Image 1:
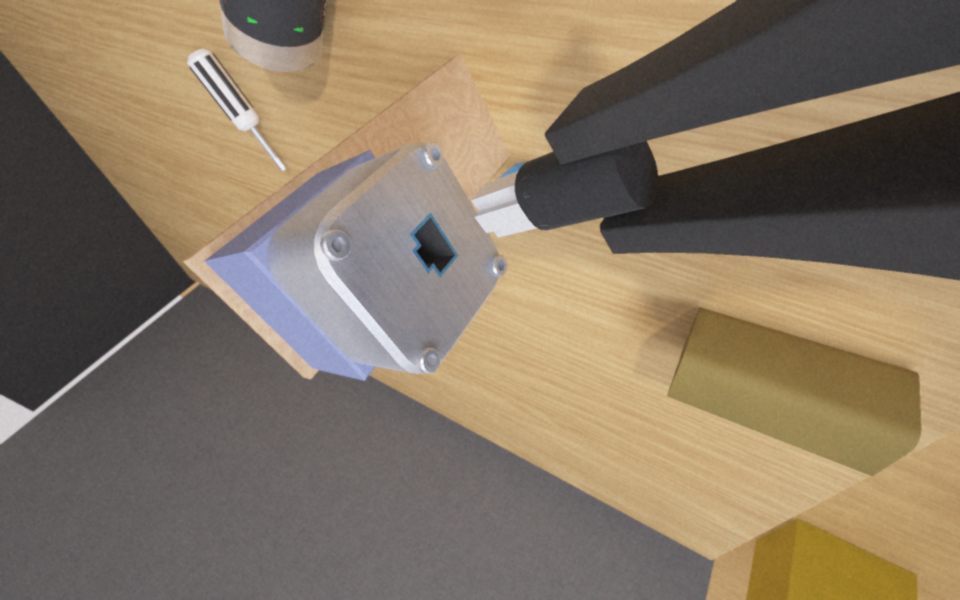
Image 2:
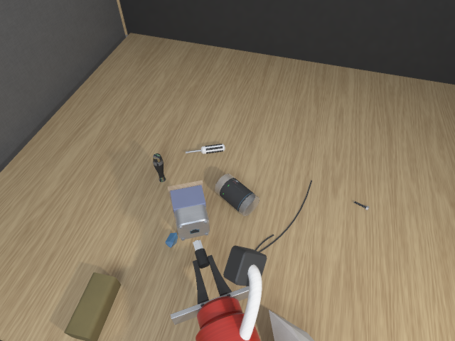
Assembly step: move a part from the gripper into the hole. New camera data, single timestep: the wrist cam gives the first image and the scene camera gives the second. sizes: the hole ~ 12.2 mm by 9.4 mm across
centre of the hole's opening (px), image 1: (435, 245)
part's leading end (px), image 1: (490, 211)
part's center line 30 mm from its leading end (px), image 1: (595, 178)
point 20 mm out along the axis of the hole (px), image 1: (495, 237)
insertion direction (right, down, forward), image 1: [-0.71, 0.01, 0.70]
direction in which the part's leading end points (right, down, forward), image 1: [-0.64, 0.06, 0.76]
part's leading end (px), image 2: (196, 242)
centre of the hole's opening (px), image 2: (194, 231)
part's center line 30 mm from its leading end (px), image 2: (202, 260)
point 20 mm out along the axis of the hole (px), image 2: (197, 243)
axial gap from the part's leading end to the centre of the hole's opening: 1.1 cm
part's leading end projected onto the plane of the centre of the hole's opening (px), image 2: (195, 235)
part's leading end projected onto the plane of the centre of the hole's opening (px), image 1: (459, 217)

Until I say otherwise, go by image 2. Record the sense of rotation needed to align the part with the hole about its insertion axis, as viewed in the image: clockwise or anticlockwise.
clockwise

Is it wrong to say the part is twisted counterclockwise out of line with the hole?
No

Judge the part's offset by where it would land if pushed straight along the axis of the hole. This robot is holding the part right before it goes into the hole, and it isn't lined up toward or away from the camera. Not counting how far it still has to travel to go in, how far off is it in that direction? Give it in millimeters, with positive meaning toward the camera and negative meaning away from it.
-12 mm

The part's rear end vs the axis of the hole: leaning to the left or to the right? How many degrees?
right, 6°

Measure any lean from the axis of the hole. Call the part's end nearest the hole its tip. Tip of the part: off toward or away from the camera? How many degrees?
Away, 2°
